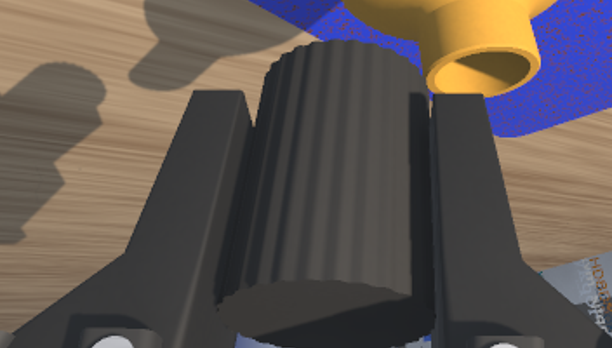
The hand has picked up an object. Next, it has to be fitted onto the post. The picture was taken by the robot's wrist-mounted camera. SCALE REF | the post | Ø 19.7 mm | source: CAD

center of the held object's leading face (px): [346, 93]
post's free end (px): [482, 75]
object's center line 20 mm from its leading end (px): [335, 220]
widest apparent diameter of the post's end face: 119 px
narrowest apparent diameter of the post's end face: 51 px
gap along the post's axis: 3.8 mm
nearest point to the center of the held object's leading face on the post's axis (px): [486, 96]
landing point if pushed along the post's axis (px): [345, 70]
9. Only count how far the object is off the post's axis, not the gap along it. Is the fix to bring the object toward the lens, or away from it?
Away from the lens, 8.0 mm.
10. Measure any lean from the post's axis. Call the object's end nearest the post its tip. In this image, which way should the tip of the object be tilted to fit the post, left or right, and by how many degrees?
Left, 5.3 degrees
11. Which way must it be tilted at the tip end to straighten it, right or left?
left
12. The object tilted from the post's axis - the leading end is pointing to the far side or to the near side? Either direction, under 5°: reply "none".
far side
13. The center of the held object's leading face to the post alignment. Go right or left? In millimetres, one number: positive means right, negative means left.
+21.9
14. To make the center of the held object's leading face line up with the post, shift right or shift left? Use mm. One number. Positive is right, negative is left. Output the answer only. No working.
+21.9
